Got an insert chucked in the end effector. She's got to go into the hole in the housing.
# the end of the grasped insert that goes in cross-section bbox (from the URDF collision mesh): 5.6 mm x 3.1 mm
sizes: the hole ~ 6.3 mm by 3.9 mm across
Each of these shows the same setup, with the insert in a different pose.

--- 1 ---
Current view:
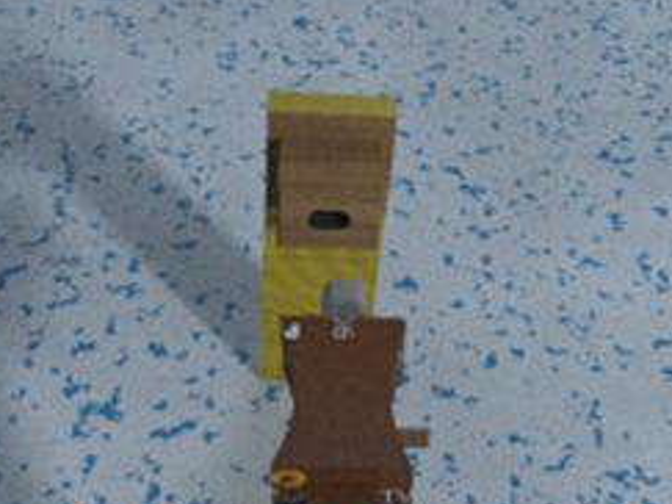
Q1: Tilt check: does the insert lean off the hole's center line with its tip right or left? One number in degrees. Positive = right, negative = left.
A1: 1.0
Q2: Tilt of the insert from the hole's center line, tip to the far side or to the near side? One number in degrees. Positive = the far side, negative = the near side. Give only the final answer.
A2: 0.1
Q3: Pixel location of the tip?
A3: [343, 287]
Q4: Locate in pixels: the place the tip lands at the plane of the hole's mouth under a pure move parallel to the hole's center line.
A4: [343, 221]
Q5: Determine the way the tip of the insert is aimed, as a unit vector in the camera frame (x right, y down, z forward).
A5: [0.01, -0.66, 0.75]

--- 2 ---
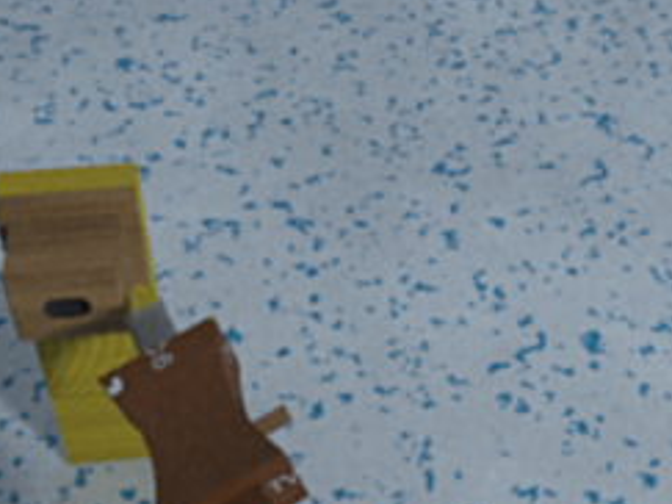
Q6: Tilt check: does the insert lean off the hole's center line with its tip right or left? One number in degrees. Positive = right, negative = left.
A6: -18.8
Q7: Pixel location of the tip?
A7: [145, 315]
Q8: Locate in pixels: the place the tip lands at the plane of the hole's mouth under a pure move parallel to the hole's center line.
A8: [145, 300]
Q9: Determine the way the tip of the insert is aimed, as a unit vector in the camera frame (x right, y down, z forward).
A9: [-0.43, -0.60, 0.68]

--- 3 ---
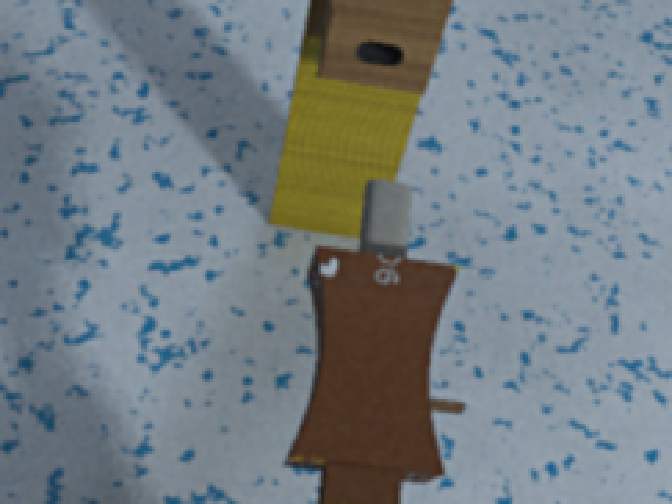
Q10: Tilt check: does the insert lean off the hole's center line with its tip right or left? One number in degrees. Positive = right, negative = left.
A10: 2.8
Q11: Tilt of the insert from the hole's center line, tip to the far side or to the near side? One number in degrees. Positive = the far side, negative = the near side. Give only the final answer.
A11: -21.4
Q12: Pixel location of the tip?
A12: [389, 185]
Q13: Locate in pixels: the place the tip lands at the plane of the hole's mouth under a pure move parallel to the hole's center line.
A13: [394, 53]
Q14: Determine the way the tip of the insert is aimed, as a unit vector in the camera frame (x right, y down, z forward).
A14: [0.11, -0.93, 0.35]

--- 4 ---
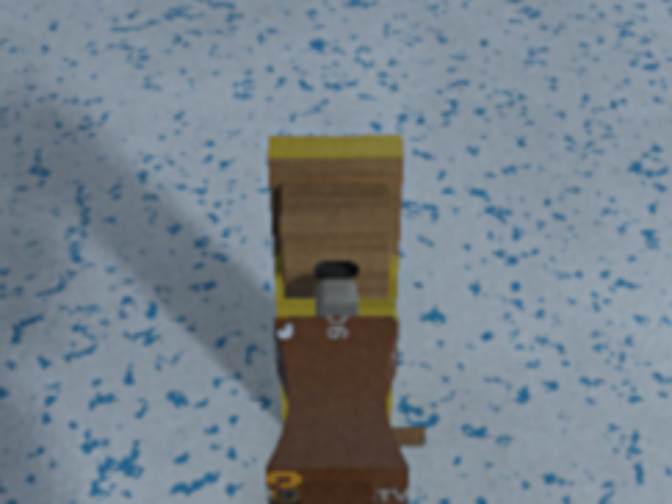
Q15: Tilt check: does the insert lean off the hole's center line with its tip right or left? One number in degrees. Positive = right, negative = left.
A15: 0.0
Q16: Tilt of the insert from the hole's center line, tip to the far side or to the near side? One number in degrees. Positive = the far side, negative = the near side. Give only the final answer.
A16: 0.0
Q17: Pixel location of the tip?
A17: [336, 287]
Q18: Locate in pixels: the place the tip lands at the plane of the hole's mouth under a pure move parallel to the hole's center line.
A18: [336, 270]
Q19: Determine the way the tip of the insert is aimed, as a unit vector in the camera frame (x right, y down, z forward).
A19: [-0.01, -0.66, 0.75]

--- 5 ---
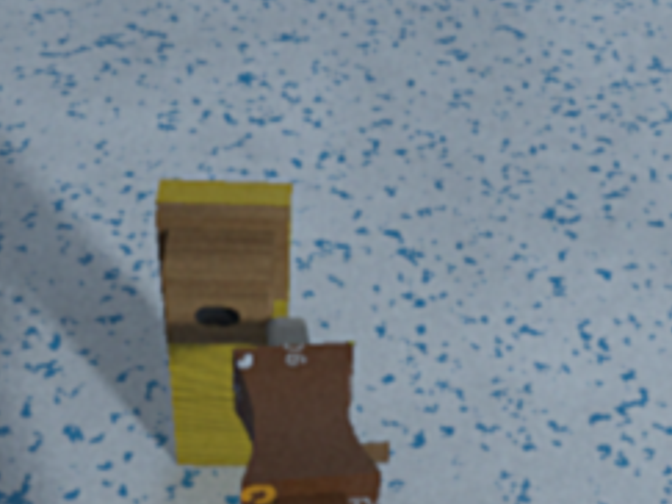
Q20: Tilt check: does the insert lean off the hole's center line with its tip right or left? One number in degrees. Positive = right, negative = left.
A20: -6.1
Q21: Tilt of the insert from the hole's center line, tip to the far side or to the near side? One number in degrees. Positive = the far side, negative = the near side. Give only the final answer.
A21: 7.3
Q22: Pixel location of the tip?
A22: [286, 325]
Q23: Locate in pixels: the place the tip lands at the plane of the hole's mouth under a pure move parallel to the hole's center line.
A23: [286, 322]
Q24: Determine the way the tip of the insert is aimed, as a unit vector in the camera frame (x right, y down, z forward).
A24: [-0.13, -0.55, 0.83]

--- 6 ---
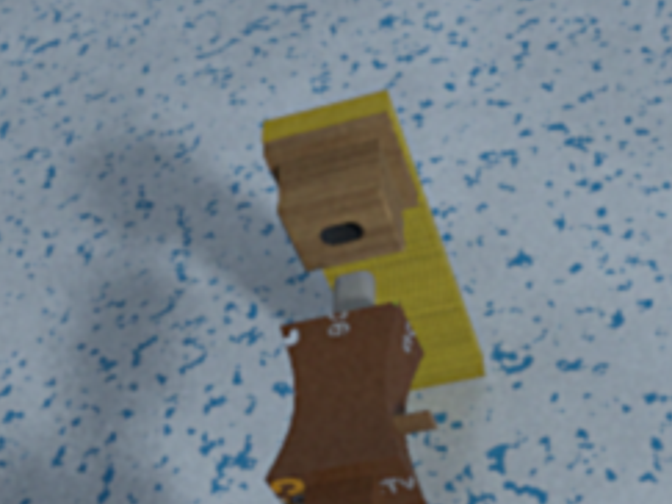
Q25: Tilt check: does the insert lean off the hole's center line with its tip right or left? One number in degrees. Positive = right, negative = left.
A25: 1.9
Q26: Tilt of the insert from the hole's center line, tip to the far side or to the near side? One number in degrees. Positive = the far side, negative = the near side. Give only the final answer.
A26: -1.2
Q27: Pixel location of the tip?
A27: [354, 280]
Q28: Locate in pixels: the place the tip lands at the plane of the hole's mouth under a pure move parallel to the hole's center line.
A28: [353, 235]
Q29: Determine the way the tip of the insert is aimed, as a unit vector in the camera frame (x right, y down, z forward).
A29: [0.03, -0.68, 0.73]

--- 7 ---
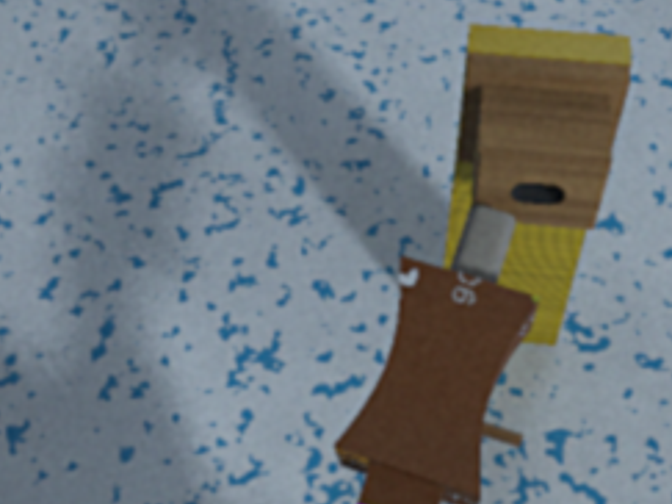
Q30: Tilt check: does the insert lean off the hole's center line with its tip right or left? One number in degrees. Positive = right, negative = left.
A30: 14.0
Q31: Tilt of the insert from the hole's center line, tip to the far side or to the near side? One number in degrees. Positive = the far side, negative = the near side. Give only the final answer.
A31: -13.9
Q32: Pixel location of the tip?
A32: [492, 214]
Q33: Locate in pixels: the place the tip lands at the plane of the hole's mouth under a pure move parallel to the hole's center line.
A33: [493, 200]
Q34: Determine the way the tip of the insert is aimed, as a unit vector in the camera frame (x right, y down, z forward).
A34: [0.34, -0.86, 0.38]

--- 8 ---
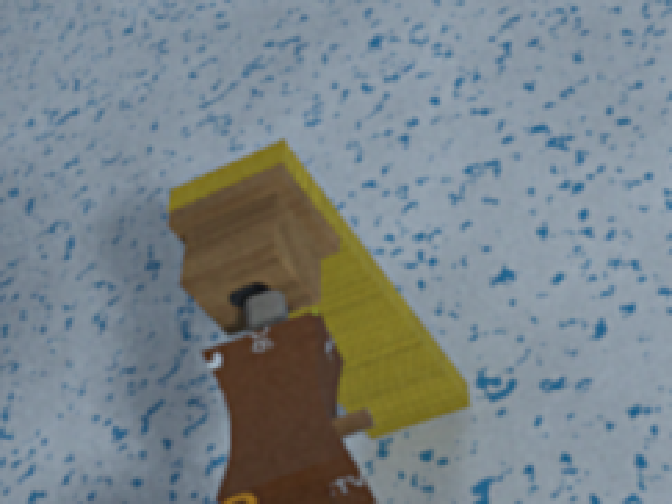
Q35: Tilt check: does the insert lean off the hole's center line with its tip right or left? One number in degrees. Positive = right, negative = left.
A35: -9.4
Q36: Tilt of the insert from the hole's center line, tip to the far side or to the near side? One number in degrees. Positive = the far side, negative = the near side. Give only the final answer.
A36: 3.1
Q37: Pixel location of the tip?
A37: [264, 301]
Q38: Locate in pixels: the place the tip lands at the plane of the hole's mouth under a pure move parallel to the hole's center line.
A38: [264, 295]
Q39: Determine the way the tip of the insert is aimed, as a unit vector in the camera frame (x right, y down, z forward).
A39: [-0.17, -0.62, 0.76]
